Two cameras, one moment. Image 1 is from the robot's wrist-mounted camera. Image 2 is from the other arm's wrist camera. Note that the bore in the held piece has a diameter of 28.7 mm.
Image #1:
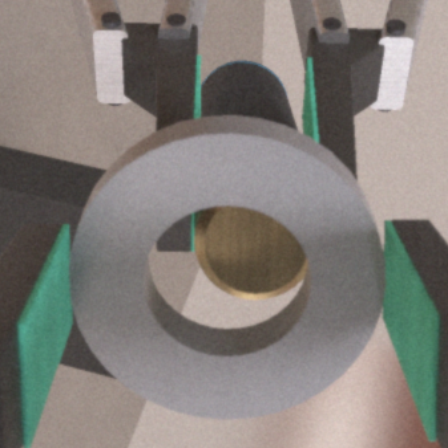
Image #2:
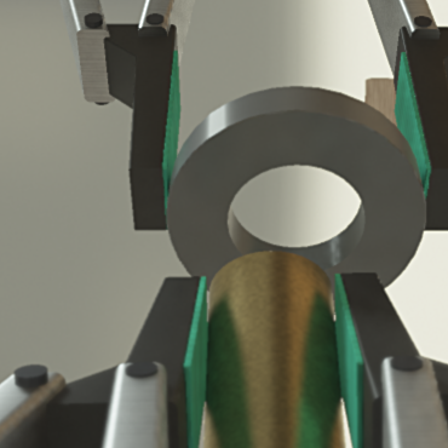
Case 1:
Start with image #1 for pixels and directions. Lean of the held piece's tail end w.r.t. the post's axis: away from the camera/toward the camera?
away
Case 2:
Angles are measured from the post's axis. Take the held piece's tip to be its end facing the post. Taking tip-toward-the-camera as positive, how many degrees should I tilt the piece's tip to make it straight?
-6.6 degrees
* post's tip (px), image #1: [256, 244]
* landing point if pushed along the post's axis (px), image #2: [299, 277]
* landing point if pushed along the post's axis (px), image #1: [227, 231]
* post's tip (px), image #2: [270, 286]
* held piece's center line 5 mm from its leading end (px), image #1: [227, 270]
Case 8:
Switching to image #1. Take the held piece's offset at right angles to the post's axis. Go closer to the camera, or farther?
Farther.
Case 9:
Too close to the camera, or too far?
Too close.
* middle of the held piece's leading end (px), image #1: [228, 257]
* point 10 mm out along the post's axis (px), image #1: [258, 261]
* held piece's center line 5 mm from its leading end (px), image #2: [295, 208]
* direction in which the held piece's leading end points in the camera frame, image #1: [-0.01, -0.30, 0.95]
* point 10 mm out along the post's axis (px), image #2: [269, 250]
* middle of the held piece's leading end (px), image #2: [296, 222]
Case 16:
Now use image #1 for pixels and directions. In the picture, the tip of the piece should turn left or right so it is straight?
left
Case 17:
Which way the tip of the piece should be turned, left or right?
It should be turned to the left.
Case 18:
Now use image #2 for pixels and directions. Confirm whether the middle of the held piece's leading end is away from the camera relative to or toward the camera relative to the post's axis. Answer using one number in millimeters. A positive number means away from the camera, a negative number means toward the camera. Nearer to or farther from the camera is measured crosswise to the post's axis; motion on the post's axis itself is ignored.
-2
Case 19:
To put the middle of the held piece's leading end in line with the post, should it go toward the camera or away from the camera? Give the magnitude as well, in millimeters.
away, 2 mm
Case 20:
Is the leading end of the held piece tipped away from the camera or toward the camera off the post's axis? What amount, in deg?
toward, 6.7 degrees
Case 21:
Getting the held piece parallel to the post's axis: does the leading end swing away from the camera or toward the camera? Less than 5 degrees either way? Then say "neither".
away
